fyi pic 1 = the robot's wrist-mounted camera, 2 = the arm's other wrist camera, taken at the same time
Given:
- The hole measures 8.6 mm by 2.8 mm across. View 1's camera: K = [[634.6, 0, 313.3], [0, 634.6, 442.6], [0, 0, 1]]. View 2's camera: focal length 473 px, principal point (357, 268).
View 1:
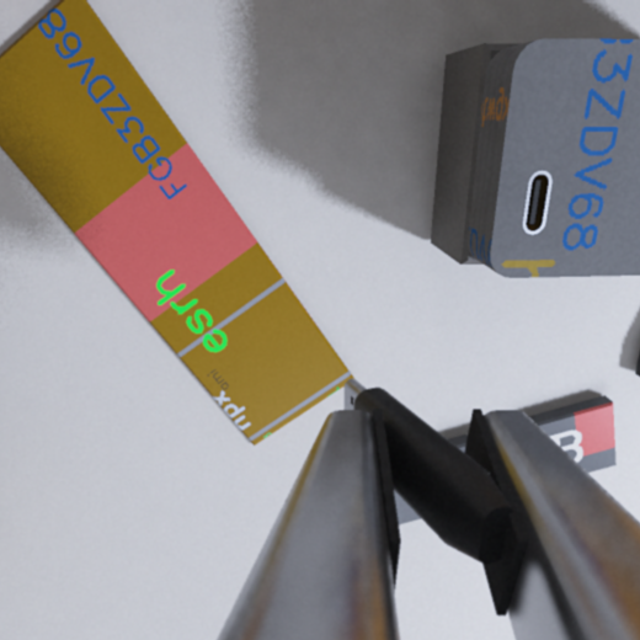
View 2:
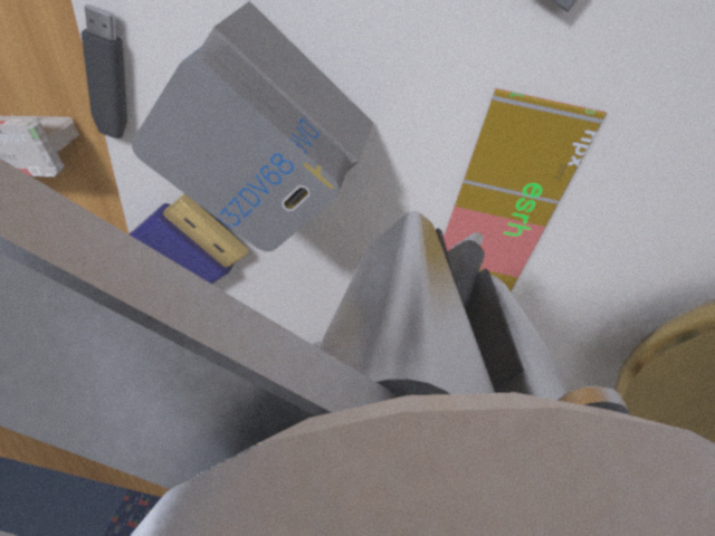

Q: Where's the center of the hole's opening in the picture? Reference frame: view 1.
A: (537, 203)
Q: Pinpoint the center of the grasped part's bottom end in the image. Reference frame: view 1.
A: (350, 402)
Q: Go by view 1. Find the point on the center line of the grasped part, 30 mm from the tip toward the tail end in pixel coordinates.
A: (450, 494)
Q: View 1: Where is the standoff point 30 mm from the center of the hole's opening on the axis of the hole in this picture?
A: (638, 234)
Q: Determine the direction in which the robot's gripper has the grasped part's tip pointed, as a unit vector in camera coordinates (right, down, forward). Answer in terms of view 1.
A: [-0.36, -0.43, 0.83]
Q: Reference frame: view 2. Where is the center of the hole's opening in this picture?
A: (295, 198)
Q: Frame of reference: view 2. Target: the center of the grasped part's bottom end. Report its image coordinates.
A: (466, 243)
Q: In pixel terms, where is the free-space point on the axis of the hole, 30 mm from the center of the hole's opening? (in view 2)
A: (254, 281)
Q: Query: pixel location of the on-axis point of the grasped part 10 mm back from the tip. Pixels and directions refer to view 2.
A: (457, 264)
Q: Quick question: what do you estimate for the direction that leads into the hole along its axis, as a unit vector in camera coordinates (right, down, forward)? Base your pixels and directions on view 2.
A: [0.19, -0.66, 0.72]
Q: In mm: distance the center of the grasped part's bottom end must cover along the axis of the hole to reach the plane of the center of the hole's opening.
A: 10.5 mm
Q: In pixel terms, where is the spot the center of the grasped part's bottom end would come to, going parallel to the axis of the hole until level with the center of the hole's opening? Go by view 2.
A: (467, 215)
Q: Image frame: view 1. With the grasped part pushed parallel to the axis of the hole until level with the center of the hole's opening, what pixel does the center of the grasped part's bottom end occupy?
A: (342, 378)
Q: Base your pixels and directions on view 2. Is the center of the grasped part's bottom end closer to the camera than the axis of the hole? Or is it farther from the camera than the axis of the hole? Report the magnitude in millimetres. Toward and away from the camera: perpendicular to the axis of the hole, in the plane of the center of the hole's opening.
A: Closer, 8.2 mm
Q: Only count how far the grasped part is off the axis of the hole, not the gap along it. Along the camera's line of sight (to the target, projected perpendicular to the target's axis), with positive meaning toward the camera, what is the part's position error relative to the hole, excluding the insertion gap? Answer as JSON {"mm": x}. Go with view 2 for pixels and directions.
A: {"mm": 8.2}
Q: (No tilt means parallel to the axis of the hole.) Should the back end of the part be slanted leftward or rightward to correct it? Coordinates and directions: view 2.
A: It should be slanted rightward.
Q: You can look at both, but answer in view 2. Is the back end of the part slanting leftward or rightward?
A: It slants leftward.
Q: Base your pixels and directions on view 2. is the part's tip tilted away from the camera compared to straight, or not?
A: yes
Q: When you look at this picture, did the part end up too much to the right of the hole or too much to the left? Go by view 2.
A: right
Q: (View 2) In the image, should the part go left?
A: Yes
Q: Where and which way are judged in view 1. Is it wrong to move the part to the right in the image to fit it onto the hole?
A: No
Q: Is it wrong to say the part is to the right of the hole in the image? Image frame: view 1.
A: Yes
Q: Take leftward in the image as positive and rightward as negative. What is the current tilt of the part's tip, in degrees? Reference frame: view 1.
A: 16°
